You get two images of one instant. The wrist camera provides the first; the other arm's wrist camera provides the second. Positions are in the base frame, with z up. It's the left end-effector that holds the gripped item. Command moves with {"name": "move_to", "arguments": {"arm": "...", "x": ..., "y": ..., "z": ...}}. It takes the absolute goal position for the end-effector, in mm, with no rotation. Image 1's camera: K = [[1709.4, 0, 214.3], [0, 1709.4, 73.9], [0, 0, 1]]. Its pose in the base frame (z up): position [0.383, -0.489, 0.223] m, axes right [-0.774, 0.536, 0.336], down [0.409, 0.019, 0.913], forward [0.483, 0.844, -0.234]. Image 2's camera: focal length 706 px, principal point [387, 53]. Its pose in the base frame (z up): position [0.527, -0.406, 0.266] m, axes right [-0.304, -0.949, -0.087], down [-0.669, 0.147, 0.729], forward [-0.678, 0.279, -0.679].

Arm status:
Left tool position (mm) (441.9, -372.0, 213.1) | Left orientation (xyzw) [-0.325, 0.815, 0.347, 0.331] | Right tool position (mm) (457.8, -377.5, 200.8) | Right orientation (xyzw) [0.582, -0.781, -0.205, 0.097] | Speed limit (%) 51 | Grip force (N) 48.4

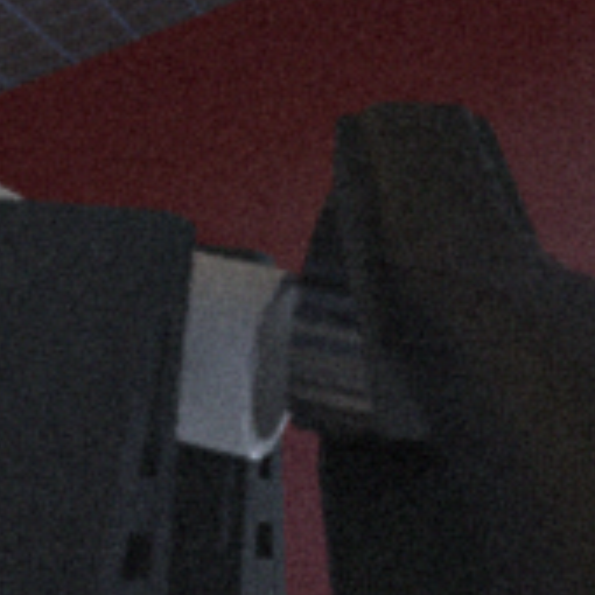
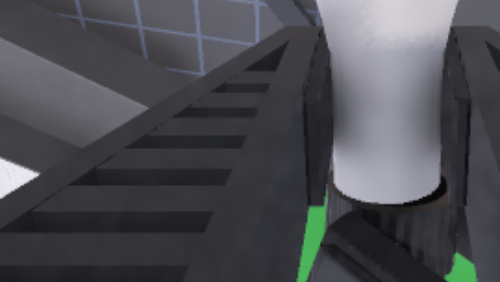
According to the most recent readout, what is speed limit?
51%

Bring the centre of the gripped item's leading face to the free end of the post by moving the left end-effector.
{"name": "move_to", "arguments": {"arm": "left", "x": 446.9, "y": -372.8, "z": 216.3}}

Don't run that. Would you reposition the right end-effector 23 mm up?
{"name": "move_to", "arguments": {"arm": "right", "x": 457.8, "y": -377.5, "z": 223.8}}
